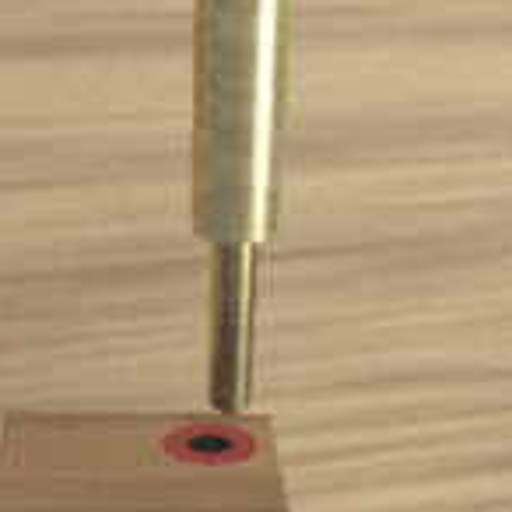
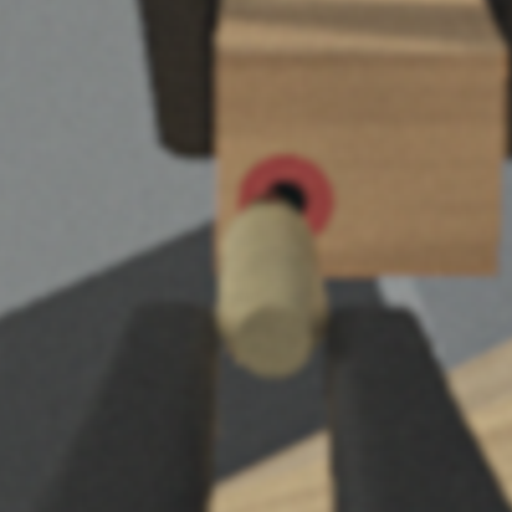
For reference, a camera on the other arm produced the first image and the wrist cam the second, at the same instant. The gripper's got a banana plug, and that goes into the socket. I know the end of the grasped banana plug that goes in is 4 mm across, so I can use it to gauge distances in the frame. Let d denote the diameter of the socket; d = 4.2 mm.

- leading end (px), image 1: (228, 406)
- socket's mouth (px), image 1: (210, 444)
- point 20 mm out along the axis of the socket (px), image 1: (215, 234)
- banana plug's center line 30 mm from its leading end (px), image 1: (239, 85)
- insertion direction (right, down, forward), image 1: [0.00, 0.90, 0.43]
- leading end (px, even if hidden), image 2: (267, 213)
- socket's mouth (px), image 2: (285, 200)
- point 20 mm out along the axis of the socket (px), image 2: (286, 274)
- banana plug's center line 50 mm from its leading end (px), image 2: (273, 339)
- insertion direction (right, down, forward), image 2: [0.01, -0.23, 0.97]
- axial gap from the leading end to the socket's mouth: 4 mm
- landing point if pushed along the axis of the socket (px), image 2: (268, 200)
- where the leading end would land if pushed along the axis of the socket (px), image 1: (227, 444)
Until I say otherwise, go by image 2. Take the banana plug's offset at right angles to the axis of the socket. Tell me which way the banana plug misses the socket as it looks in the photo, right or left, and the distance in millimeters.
Left, 2 millimeters
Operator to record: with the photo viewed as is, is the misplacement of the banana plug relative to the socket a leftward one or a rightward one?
Leftward
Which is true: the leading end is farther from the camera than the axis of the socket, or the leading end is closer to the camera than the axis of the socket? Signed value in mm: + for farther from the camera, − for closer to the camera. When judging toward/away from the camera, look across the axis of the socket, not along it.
0
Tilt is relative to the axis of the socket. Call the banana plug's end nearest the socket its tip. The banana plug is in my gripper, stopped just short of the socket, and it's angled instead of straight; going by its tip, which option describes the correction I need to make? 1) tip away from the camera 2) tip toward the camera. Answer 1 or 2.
2
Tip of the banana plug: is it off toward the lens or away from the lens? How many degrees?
Away from the lens, 8°
